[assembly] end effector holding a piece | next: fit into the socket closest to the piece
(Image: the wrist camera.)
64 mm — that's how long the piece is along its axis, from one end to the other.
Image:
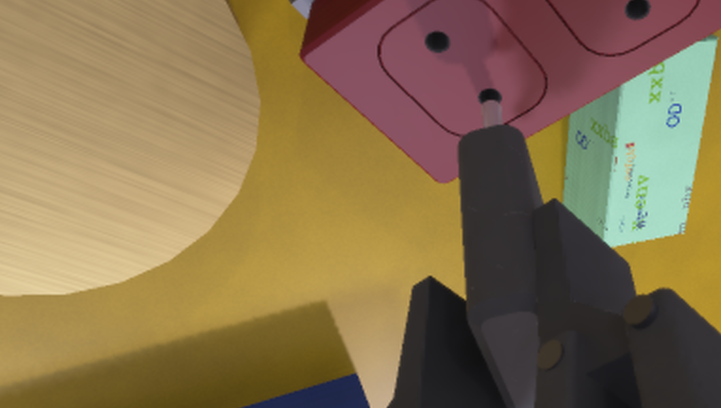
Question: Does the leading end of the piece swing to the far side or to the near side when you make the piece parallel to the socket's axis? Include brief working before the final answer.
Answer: If it were straight, the piece would be seen about 41° from end-on
It's seen about 39° from end-on
Its tail end leans 41 - 39 = 2° to the near side, so its leading end points to the far side
Answer: Near side
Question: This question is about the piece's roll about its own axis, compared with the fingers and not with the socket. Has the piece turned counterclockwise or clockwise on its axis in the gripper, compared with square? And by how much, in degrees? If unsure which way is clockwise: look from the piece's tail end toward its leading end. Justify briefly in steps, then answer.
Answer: Across its leading end, its midline runs from (492, 141) to (510, 137)
Square in the fingers, that would run from (494, 144) to (508, 134)
So it's rolled about 28° clockwise
Answer: Clockwise, 28°
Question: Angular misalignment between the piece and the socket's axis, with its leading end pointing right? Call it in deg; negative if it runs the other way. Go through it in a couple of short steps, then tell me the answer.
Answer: Leading end at (501, 139)
50 mm back along its center line: (521, 311)
If it were straight, that would be at (508, 317)
The difference has a component of 12.9 px right
At about 5.4 px/mm, that's 12.9 / 5.4 = 2.4 mm
Its tail end leans asin(2.4 / 50) = 3° that way, so its leading end points left
Answer: -3
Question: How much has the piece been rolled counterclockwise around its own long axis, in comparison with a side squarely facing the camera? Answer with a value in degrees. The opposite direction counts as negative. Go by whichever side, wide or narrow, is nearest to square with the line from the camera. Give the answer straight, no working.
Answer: +9
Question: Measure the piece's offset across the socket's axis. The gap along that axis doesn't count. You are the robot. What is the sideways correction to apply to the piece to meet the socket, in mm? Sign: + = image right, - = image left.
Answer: -8.0 mm
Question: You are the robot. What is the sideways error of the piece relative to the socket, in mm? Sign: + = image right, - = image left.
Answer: +8.0 mm
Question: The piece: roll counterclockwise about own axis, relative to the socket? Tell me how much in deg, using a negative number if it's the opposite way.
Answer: -22
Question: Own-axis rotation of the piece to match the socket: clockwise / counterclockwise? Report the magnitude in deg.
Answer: Counterclockwise, 22°
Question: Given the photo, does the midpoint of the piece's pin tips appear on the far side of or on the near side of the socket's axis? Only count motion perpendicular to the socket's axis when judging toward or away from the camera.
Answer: Far side
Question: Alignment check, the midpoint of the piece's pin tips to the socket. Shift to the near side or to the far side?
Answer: Near side
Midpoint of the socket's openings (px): (464, 70)
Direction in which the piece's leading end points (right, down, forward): [-0.10, -0.72, 0.68]
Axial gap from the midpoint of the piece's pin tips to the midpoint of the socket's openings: 11.3 mm
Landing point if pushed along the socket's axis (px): (500, 108)
